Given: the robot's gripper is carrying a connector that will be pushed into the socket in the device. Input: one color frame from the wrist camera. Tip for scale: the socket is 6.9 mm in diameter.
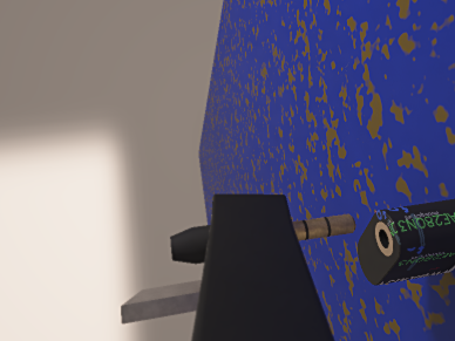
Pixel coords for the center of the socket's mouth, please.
(383, 238)
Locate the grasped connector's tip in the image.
(352, 223)
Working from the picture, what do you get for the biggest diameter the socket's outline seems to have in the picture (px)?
20
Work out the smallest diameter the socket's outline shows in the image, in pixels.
9
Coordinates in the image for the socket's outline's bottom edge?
(386, 248)
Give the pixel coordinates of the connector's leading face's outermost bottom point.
(354, 229)
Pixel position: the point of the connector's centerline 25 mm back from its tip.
(280, 233)
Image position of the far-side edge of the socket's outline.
(379, 239)
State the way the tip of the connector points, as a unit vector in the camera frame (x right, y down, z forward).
[0.98, -0.10, 0.14]
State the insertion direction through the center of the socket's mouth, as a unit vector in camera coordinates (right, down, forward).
[0.98, -0.11, 0.16]
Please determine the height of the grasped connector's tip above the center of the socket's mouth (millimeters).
15.4
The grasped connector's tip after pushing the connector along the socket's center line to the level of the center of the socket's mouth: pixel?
(394, 216)
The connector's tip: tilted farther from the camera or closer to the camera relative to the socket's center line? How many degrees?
1 degree closer
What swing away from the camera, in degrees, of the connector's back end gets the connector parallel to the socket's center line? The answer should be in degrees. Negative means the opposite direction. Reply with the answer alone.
-1
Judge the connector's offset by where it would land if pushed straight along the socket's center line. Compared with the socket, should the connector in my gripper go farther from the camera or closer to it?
It should go farther from the camera.
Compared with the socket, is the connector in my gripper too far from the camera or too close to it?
It's too close to the camera.
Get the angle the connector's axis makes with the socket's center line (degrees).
1
